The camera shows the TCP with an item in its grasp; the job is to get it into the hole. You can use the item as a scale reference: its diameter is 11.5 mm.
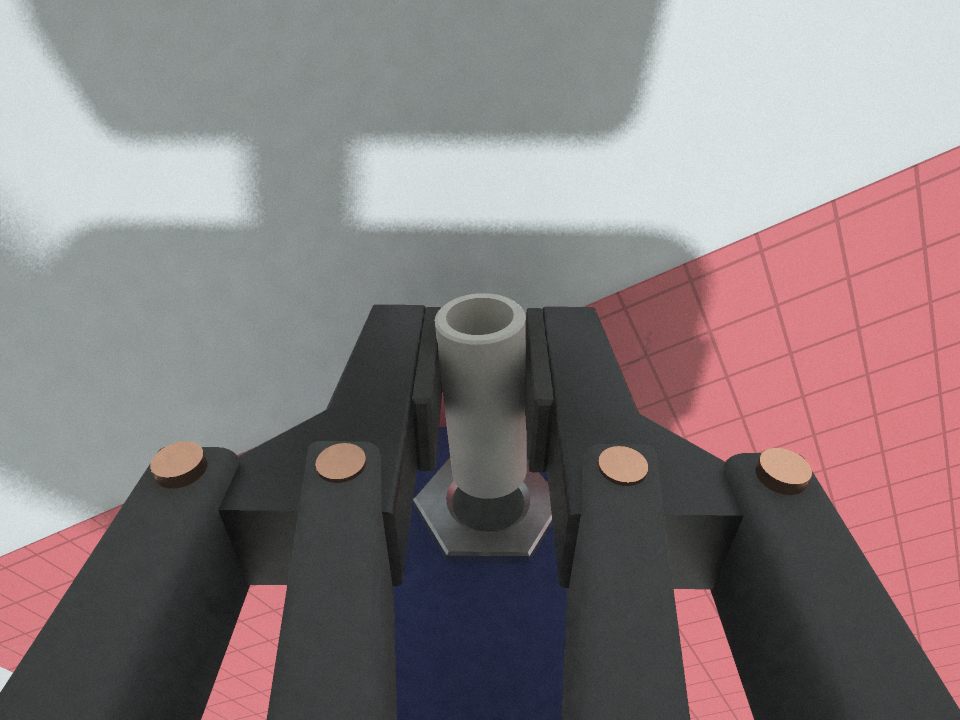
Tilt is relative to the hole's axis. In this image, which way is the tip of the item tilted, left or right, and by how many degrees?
Right, 3.3 degrees
